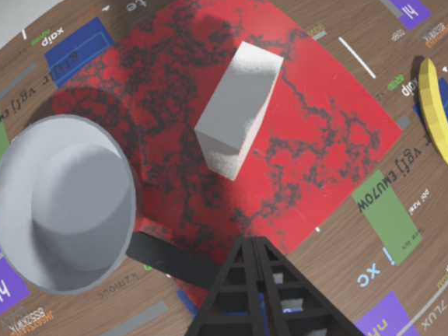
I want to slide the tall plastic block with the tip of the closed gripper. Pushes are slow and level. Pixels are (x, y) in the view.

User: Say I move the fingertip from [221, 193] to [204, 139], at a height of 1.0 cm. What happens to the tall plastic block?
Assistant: It slides, and turns clockwise by about 40° (seen from above).

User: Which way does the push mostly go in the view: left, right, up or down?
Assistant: up
